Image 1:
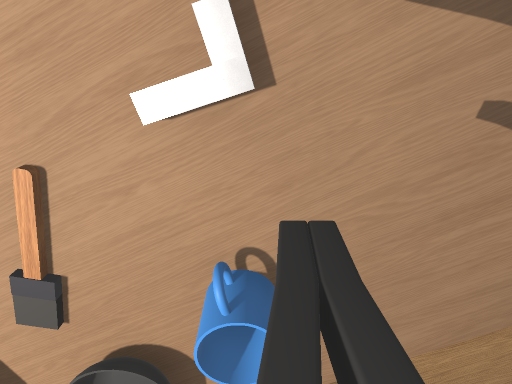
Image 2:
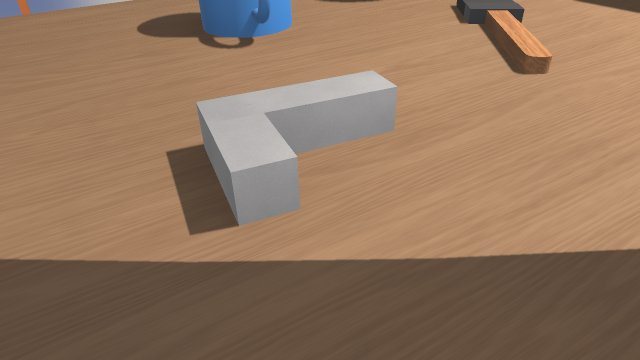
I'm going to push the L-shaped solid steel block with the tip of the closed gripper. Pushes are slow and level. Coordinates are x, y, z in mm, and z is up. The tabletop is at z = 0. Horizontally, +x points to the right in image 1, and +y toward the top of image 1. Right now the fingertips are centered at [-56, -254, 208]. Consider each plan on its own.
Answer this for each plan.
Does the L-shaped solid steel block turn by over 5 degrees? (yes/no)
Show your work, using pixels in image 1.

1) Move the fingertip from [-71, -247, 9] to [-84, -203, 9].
Center of mass: [202, 73]
Path: [254, 111] to [239, 56]
Looking along the push, its line passes 33 mm right of the center of mass.
Pushing on the right turns it counterclockwise.
Answer: yes

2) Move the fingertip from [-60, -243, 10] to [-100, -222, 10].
Center of mass: [202, 73]
Path: [267, 107] to [220, 81]
The line of the push goes through the center of mass.
The fingertip meets that side 45° from head-on, so it slides along it, and the force ends up right of the center of mass.
That turns it counterclockwise.
Answer: yes
